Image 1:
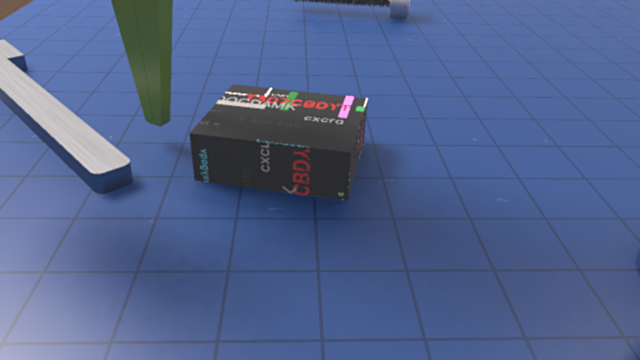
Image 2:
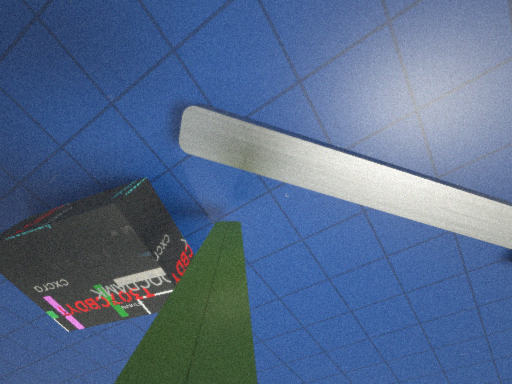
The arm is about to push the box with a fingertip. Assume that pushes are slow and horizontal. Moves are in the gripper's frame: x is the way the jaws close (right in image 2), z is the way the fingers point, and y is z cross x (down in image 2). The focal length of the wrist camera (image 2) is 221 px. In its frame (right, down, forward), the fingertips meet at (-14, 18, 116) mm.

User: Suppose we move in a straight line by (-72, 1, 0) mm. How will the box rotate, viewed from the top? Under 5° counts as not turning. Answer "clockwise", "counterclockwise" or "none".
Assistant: counterclockwise
